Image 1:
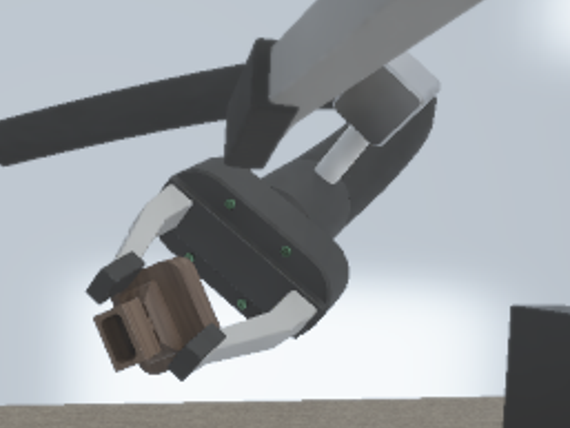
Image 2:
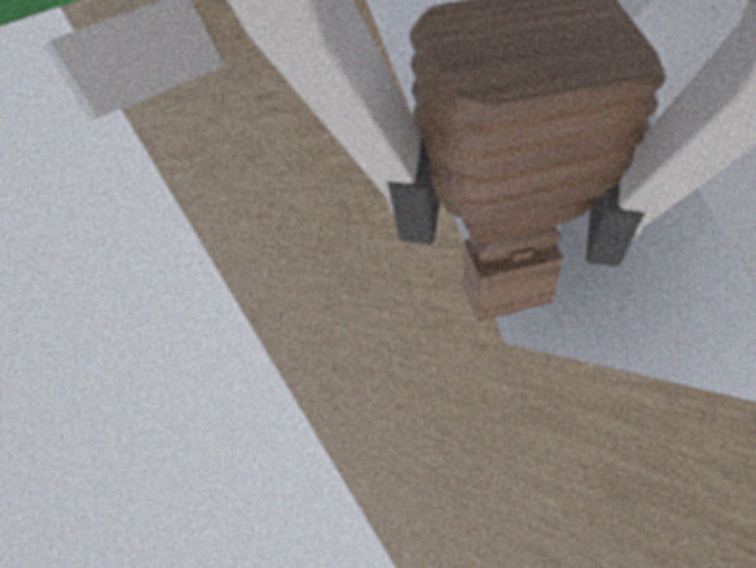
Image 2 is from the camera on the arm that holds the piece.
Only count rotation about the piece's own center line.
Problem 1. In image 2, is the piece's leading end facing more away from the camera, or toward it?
Away
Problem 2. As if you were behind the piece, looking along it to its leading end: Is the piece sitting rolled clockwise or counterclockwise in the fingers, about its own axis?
Counterclockwise
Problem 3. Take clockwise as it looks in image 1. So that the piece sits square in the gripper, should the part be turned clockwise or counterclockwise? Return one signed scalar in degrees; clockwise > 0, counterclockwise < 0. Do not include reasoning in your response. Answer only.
-26
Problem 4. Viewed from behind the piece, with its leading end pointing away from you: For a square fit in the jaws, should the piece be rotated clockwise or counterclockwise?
Clockwise
